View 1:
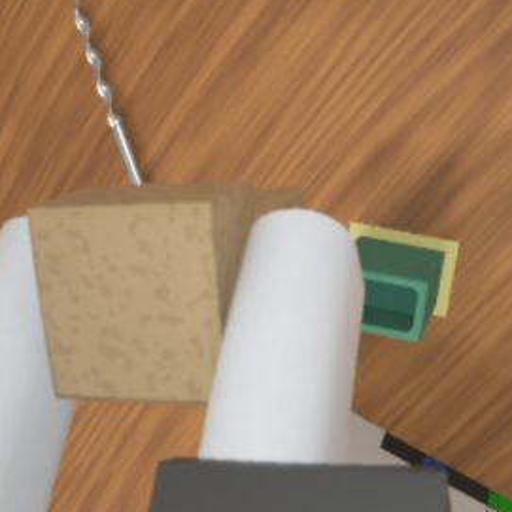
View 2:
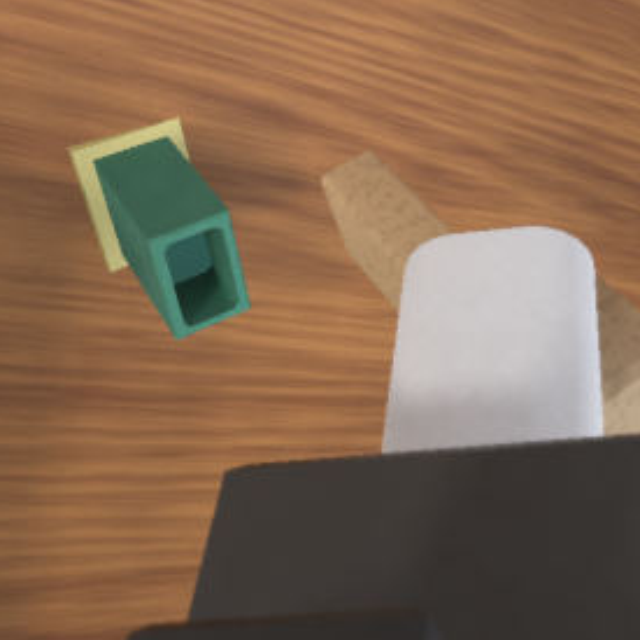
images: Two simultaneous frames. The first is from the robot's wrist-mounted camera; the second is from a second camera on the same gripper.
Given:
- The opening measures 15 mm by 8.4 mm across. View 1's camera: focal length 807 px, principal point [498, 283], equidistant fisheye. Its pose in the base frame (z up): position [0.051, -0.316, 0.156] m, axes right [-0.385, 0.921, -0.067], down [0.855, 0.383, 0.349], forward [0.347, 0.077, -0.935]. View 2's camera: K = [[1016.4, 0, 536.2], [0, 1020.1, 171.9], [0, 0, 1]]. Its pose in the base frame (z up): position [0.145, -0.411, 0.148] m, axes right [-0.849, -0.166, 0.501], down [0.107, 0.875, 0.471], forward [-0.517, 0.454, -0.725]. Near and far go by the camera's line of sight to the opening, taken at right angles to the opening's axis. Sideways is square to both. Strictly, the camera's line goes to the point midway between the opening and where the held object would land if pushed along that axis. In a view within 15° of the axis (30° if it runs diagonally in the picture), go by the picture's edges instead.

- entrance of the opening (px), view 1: [374, 303]
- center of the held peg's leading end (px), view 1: [261, 212]
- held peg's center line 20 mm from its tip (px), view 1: [218, 241]
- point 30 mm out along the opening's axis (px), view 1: [334, 360]
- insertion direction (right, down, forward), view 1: [0.05, -0.25, 0.97]
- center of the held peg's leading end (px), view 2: [361, 203]
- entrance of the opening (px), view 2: [203, 277]
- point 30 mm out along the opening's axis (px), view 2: [293, 402]
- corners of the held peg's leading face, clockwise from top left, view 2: [319, 177], [372, 147], [399, 227], [349, 257]
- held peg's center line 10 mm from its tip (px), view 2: [399, 245]
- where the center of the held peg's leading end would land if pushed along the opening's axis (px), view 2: [295, 140]
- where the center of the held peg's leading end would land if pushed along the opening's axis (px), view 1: [298, 194]
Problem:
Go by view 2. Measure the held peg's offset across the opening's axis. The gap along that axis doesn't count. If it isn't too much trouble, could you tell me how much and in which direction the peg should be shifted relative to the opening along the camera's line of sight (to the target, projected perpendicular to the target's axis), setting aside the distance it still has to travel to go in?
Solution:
8.7 mm away from the camera
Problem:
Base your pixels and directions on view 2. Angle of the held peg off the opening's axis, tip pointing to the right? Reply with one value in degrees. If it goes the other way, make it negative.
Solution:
+1.7
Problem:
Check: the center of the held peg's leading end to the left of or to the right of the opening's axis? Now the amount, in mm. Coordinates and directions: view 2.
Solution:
22.0 mm right
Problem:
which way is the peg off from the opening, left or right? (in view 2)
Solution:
right
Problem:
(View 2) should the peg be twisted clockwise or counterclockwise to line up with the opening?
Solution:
clockwise
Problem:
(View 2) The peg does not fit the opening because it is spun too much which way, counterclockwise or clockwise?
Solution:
counterclockwise
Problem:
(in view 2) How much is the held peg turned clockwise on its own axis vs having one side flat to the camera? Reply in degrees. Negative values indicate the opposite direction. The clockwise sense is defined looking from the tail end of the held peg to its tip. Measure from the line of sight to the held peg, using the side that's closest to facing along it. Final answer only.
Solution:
+17.2
